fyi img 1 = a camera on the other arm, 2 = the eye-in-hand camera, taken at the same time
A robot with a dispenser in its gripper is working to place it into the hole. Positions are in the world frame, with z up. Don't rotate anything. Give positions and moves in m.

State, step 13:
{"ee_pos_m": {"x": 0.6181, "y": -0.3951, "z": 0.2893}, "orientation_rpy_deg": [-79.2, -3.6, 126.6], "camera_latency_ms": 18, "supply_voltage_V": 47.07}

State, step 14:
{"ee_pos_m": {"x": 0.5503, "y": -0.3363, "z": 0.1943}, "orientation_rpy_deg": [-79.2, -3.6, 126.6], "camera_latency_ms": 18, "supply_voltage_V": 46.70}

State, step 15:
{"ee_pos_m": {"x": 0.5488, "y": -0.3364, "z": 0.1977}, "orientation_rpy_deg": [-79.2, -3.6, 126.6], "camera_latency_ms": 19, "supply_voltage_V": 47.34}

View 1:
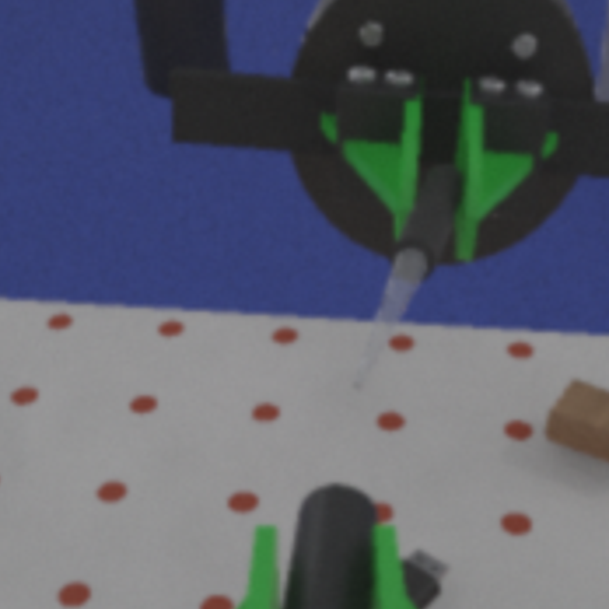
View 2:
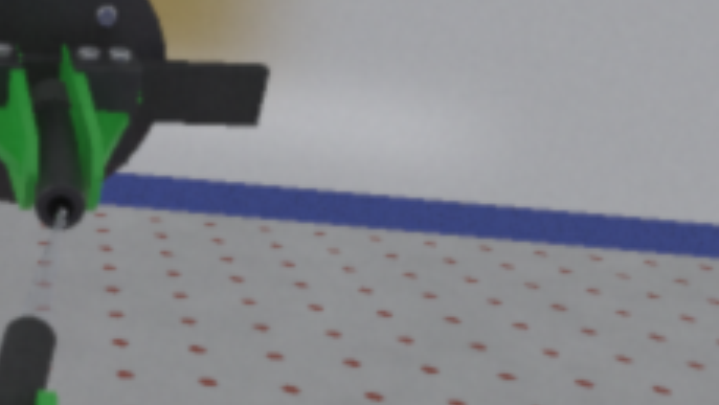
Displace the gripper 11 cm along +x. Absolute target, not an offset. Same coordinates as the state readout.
{"x": 0.6588, "y": -0.3364, "z": 0.1977}
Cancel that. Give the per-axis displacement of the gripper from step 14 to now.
{"x": -0.0015, "y": -0.0001, "z": 0.0034}
